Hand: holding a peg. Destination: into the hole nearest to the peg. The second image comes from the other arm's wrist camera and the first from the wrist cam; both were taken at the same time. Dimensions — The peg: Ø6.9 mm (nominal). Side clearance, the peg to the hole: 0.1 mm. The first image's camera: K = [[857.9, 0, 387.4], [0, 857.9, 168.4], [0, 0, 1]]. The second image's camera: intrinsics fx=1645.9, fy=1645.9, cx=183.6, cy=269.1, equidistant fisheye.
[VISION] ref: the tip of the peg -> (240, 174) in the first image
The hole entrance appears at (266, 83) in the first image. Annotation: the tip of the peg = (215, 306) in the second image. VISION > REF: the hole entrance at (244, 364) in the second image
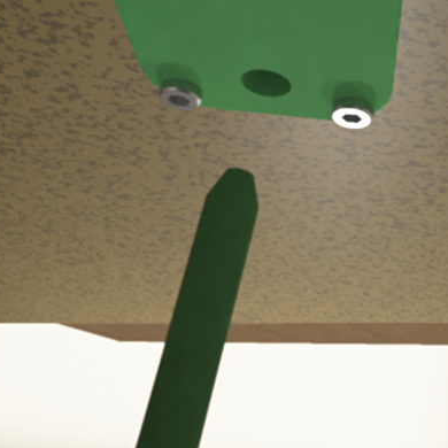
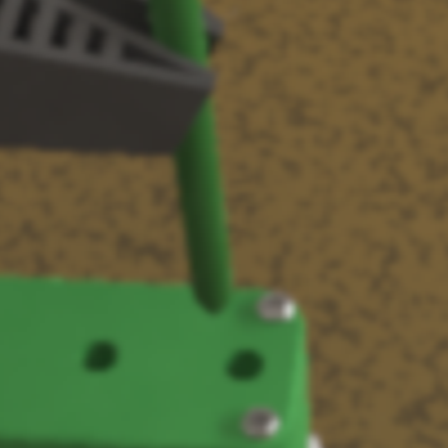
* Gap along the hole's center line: 16 mm
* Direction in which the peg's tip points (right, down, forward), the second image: [0.09, 0.60, 0.79]
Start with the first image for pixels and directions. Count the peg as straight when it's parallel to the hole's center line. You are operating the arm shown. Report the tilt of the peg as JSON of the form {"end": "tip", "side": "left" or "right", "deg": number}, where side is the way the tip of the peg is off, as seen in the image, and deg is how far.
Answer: {"end": "tip", "side": "right", "deg": 4}
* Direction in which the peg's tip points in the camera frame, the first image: [0.16, -0.88, 0.44]
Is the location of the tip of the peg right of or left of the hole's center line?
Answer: Left
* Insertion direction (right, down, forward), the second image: [0.09, 0.65, 0.75]
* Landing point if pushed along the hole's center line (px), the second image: (221, 365)
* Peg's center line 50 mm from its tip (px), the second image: (187, 98)
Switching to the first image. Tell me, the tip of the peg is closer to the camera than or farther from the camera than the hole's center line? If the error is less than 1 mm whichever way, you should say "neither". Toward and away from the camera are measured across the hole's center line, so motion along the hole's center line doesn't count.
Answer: Closer
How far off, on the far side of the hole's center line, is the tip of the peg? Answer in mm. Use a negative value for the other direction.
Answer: -4
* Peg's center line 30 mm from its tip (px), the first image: (177, 409)
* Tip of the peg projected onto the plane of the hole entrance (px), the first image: (260, 68)
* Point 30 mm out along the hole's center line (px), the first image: (228, 286)
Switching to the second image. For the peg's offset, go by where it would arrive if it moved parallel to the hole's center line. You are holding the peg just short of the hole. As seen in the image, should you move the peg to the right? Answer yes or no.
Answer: Yes
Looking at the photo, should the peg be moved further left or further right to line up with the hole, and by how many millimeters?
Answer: Further right, 4 mm
